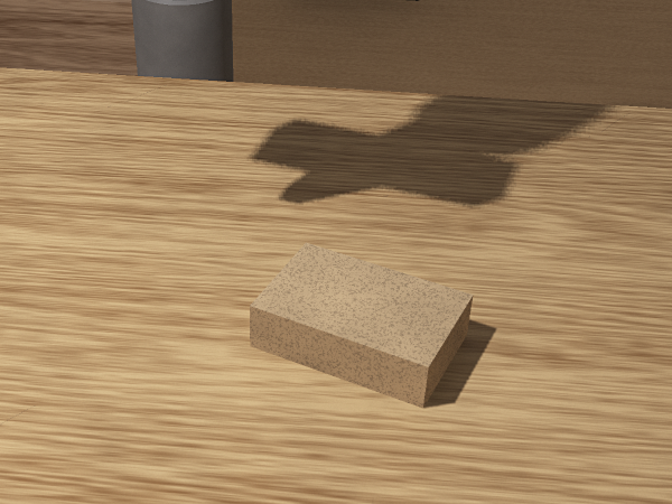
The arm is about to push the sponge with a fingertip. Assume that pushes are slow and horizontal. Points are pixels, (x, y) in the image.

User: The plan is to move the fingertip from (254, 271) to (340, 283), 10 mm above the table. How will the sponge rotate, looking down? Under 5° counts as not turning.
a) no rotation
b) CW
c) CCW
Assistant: b
